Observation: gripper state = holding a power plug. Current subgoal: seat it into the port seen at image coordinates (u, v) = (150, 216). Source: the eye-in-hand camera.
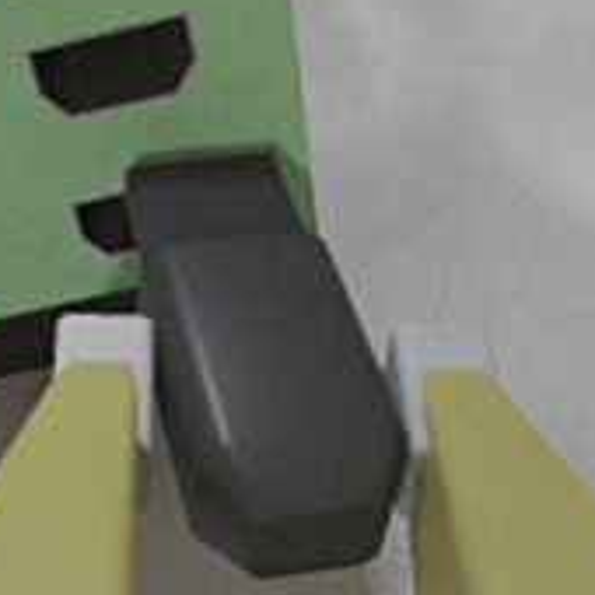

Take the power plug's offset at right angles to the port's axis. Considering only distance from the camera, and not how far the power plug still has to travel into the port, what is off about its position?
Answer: It is too close to the camera
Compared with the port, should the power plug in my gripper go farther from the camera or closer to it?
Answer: It should go farther from the camera.
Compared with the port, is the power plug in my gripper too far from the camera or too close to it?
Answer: It's too close to the camera.
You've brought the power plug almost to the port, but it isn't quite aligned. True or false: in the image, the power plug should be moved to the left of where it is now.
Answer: True
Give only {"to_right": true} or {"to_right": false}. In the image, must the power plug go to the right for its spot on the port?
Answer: {"to_right": false}
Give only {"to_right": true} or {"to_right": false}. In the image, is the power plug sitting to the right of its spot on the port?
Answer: {"to_right": true}
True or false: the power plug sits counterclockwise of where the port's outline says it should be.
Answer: False.
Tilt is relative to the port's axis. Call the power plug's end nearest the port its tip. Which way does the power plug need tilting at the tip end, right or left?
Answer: Right
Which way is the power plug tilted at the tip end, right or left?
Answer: Left
